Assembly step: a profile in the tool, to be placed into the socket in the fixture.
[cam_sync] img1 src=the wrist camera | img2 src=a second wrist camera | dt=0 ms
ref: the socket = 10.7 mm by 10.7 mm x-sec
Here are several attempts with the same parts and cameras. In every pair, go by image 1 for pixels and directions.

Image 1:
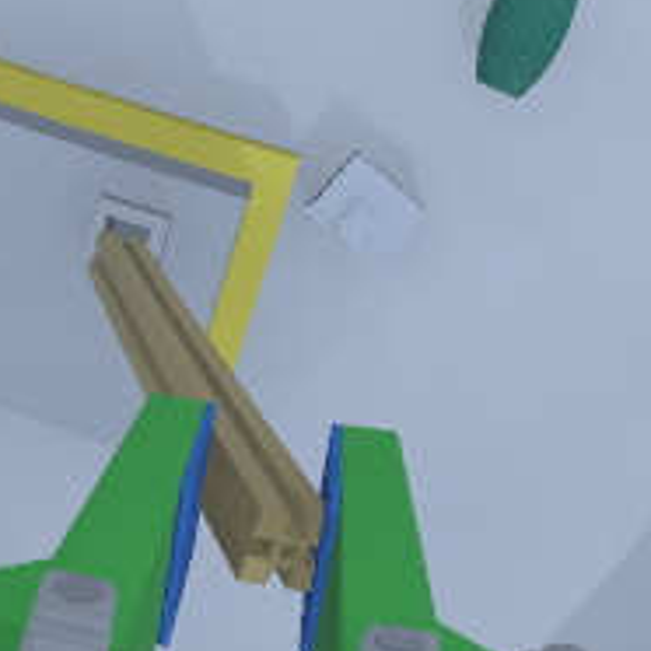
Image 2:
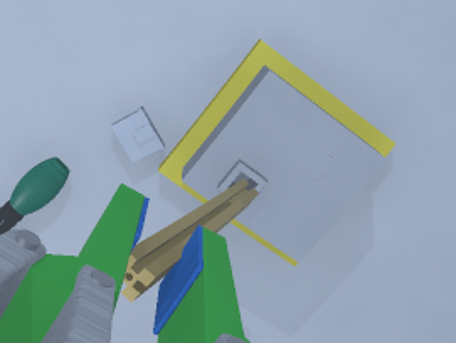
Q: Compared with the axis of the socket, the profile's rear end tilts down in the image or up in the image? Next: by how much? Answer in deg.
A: 3° down
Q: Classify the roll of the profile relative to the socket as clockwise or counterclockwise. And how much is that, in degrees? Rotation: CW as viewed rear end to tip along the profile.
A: 1° clockwise
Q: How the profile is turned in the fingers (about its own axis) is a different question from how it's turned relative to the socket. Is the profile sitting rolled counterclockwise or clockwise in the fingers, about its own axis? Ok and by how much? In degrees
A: 9° clockwise
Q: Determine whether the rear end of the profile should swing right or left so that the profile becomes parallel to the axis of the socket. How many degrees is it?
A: 19° left

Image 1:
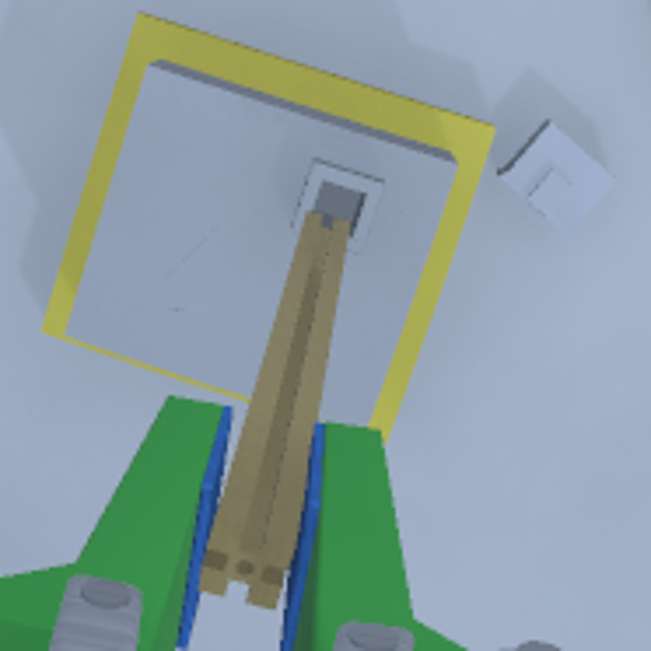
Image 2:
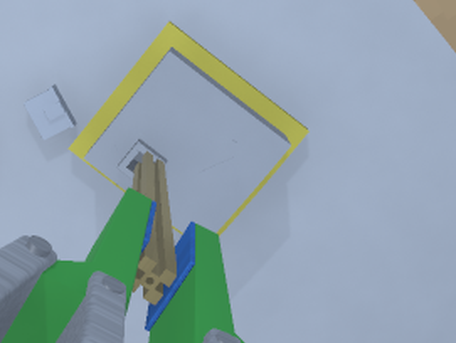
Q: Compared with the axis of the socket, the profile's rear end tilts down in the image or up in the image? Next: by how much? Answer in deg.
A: 6° down
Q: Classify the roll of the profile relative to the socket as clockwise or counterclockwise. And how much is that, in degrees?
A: 3° counterclockwise
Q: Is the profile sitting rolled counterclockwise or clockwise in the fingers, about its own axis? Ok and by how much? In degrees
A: 6° clockwise
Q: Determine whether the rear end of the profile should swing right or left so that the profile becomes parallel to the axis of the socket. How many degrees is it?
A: 3° right

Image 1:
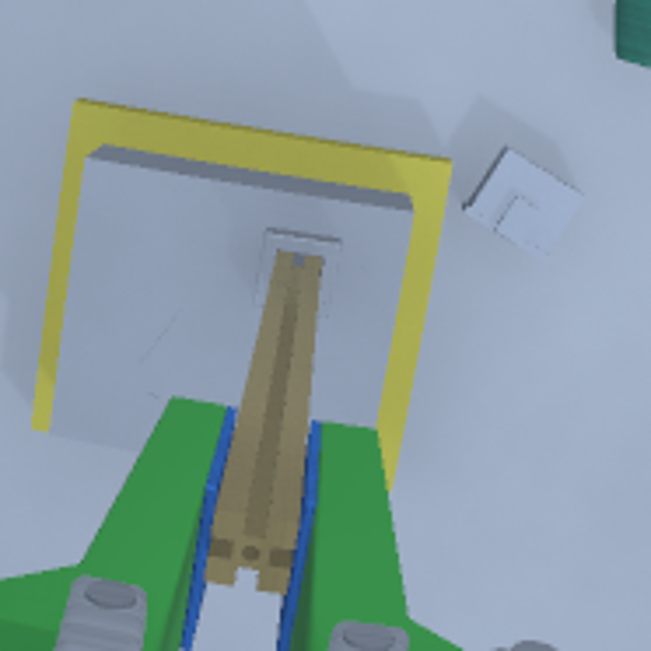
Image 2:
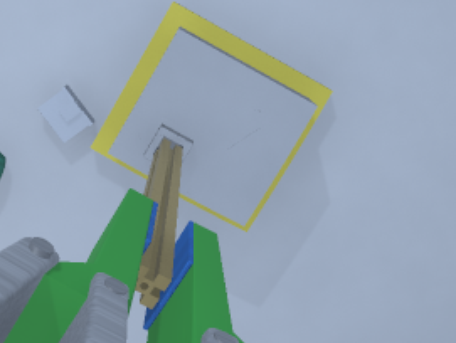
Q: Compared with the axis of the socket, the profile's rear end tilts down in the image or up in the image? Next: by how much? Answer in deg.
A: 0°
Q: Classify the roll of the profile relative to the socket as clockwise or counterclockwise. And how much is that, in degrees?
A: 0°
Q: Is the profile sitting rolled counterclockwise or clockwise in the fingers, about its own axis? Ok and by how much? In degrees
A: 0°
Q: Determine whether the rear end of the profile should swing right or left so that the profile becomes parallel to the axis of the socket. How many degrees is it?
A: 0°

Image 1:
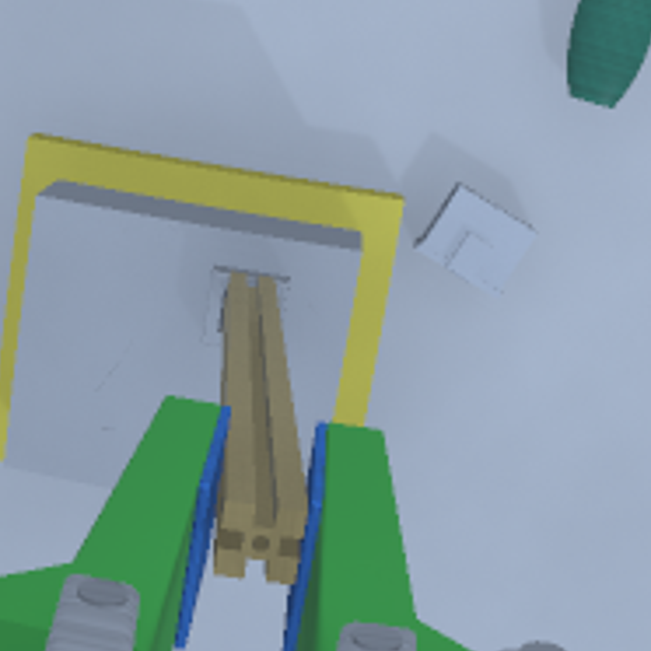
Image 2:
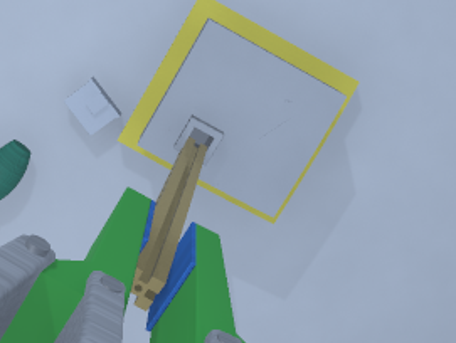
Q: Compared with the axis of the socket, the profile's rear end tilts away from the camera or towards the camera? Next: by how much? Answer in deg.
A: 3° towards
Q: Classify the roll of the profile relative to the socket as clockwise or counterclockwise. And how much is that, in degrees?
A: 0°
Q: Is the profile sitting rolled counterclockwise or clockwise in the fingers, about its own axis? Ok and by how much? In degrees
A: 0°
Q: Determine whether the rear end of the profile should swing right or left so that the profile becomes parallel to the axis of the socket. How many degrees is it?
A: 4° left

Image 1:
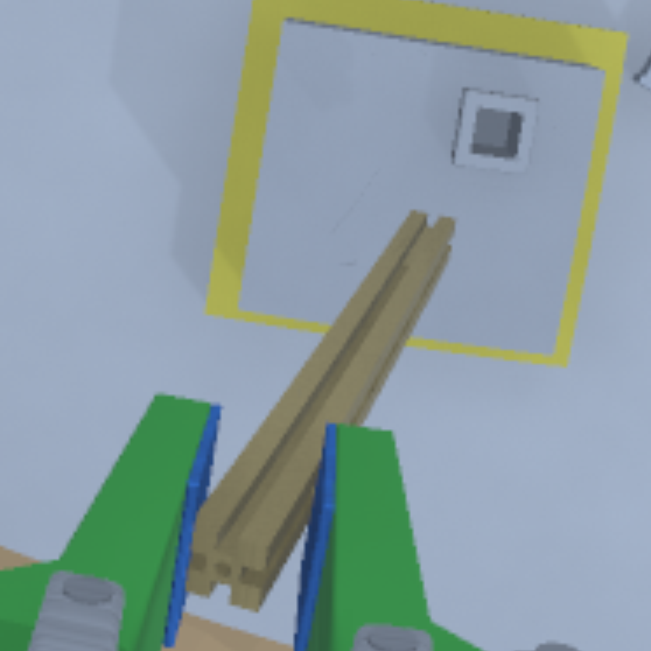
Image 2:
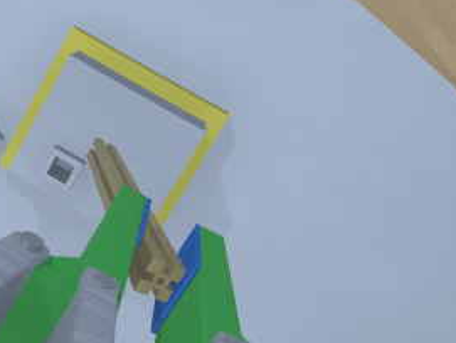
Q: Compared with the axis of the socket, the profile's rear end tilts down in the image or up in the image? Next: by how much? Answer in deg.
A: 6° down
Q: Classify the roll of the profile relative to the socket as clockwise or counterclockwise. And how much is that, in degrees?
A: 0°
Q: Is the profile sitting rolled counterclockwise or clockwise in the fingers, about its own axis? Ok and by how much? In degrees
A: 1° counterclockwise
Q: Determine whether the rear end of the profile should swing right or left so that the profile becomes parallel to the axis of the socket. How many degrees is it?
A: 14° right
